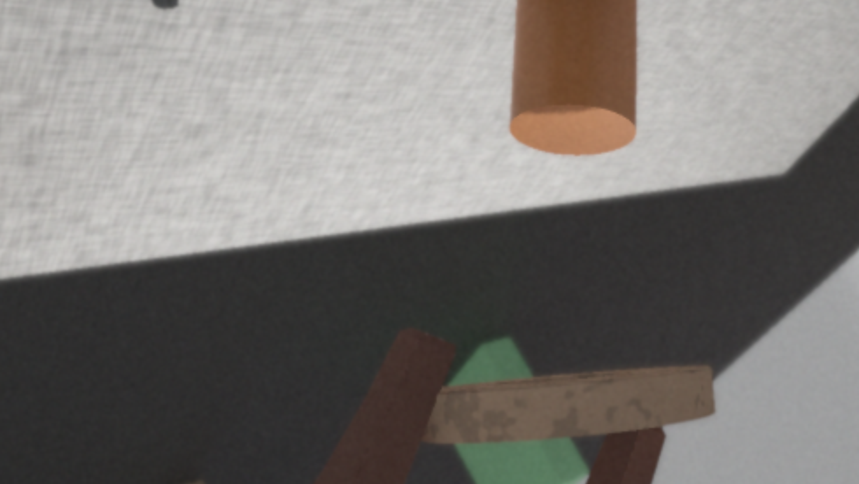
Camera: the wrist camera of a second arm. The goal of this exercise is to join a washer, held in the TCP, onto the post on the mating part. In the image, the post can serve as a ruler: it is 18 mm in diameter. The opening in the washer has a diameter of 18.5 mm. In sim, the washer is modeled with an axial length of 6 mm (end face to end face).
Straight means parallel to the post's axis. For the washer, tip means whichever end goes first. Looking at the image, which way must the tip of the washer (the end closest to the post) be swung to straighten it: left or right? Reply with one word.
right
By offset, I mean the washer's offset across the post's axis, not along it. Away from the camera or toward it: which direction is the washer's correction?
Toward the camera.
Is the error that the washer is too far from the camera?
Yes
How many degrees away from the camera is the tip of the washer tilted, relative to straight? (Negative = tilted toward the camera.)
-10°
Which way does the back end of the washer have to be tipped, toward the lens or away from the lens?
Toward the lens
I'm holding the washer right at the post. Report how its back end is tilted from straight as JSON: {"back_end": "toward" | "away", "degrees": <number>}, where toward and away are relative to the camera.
{"back_end": "away", "degrees": 10}
